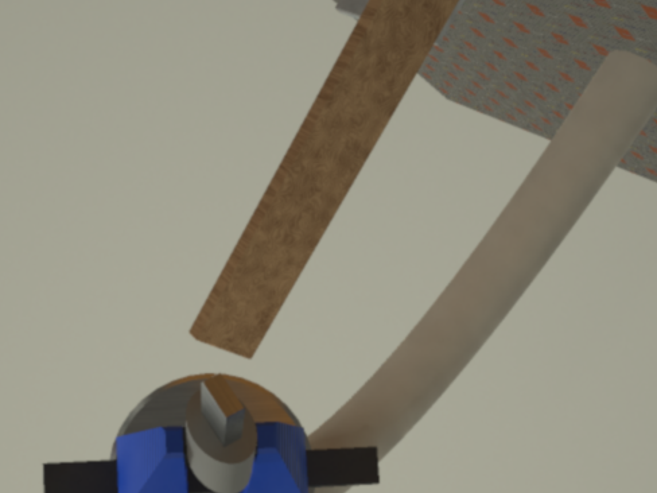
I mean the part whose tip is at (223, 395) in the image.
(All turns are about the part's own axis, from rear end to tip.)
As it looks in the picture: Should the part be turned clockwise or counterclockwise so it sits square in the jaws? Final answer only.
Clockwise

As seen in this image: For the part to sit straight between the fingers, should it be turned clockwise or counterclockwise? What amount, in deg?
28° clockwise

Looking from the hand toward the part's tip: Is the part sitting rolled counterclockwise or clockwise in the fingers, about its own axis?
Clockwise
